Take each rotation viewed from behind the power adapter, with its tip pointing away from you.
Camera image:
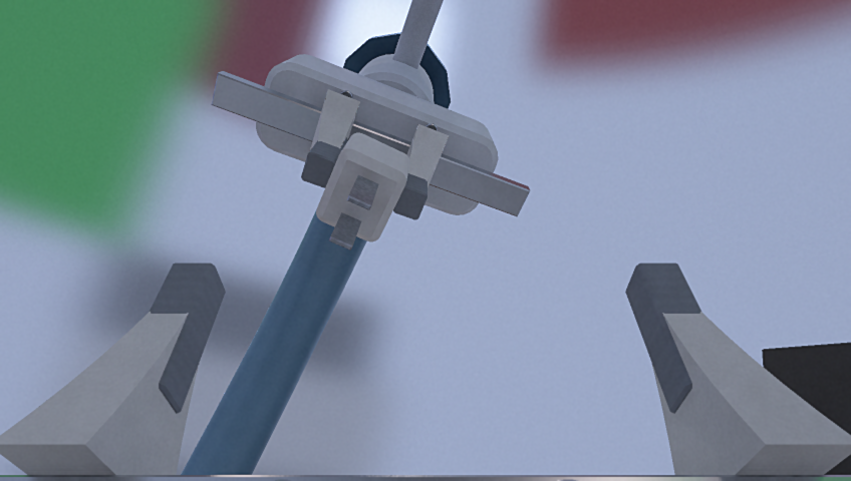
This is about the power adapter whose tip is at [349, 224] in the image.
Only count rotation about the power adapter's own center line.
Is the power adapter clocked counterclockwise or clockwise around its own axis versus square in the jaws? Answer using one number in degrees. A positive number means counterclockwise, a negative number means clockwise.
+5
